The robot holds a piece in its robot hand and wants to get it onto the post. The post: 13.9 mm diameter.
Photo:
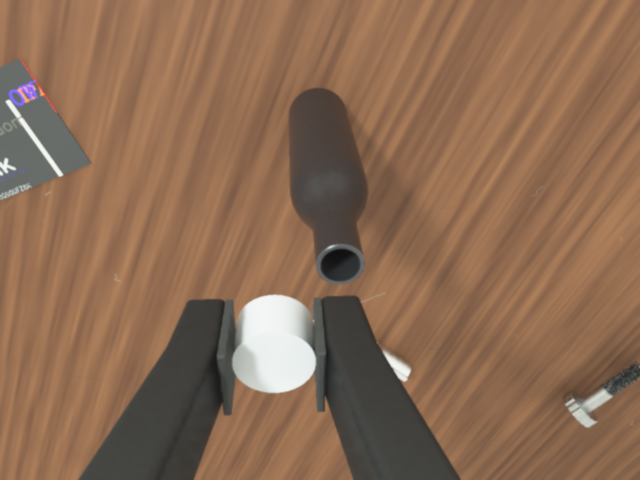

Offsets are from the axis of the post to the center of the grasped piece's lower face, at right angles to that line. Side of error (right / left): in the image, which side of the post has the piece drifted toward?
Left
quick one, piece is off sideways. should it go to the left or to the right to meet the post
to the right
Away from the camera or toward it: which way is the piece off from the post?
away
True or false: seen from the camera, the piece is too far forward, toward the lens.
False
